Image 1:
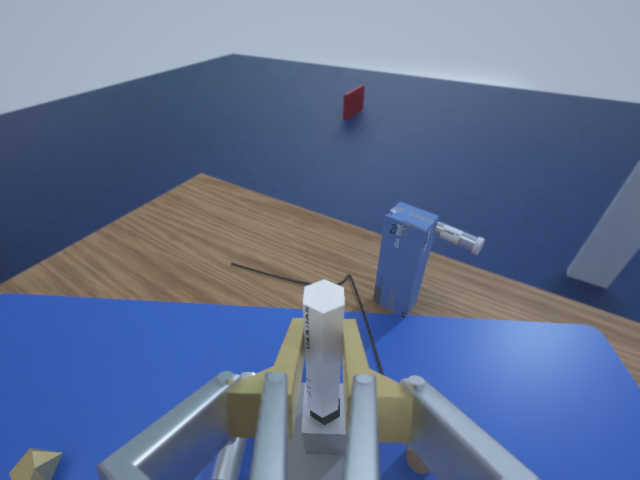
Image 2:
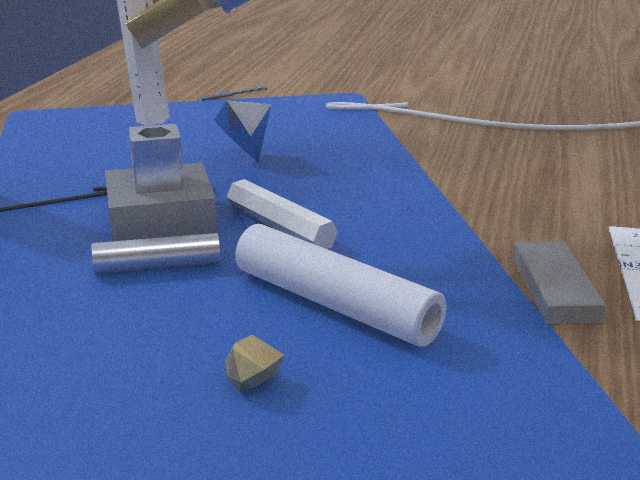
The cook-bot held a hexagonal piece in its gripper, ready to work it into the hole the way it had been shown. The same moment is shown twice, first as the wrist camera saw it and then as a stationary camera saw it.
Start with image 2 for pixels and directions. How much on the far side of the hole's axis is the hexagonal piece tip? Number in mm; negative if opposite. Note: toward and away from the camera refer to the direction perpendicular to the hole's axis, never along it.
-1.1
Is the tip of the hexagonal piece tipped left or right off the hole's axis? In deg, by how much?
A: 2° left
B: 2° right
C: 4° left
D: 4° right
D
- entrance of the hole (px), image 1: [325, 406]
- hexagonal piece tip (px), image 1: [323, 400]
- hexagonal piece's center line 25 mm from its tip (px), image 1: [323, 372]
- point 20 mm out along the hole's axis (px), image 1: [324, 389]
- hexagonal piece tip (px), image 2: [153, 119]
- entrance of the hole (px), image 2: [154, 132]
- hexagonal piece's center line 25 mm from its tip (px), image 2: [146, 74]
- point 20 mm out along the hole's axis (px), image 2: [151, 96]
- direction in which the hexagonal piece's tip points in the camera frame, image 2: [0.06, 0.89, 0.45]
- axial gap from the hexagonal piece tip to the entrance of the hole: 7.5 mm
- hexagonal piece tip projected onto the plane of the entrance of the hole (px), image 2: [154, 133]
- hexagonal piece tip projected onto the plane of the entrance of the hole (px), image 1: [323, 406]
